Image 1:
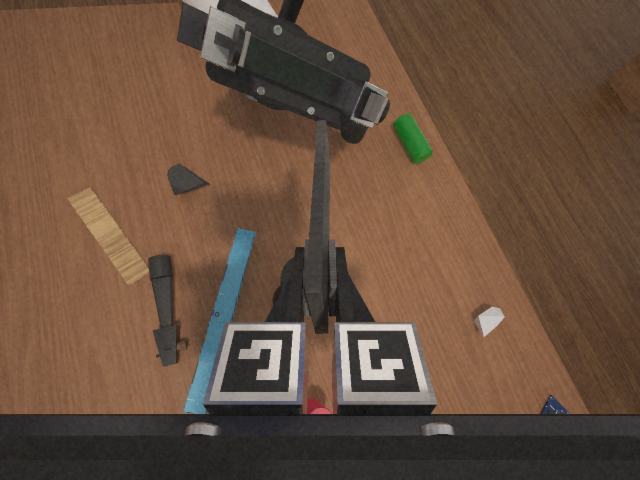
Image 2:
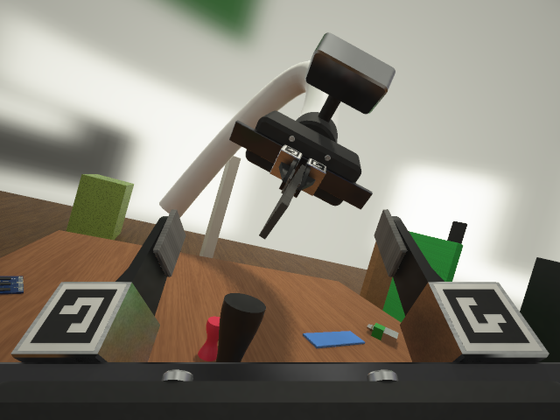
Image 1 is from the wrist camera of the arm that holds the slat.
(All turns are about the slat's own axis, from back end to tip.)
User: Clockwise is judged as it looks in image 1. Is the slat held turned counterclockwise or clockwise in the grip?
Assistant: Counterclockwise
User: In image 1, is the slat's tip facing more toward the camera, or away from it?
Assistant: Away
